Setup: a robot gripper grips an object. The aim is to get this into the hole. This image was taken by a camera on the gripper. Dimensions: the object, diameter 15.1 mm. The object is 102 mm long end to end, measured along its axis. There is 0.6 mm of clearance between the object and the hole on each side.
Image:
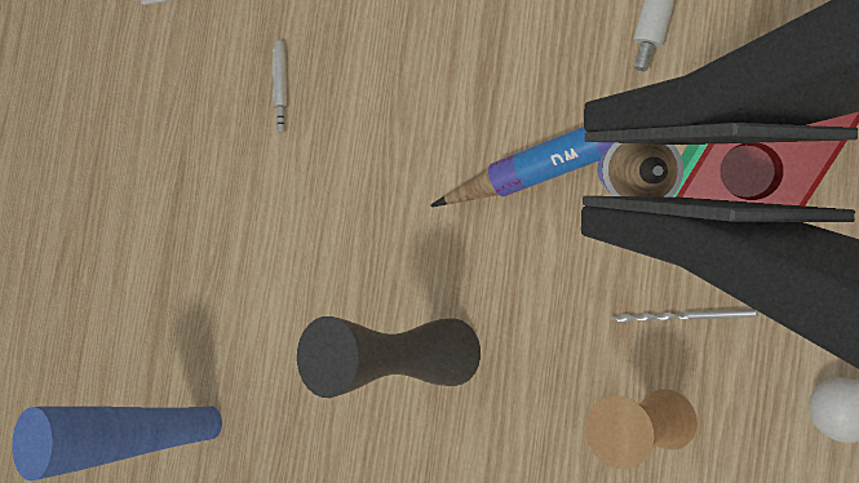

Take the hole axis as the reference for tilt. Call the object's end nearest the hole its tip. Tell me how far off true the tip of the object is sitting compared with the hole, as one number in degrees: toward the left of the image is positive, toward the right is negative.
8°

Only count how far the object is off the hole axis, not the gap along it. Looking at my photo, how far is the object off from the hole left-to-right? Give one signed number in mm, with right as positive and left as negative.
-32.2 mm

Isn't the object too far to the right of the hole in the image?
No
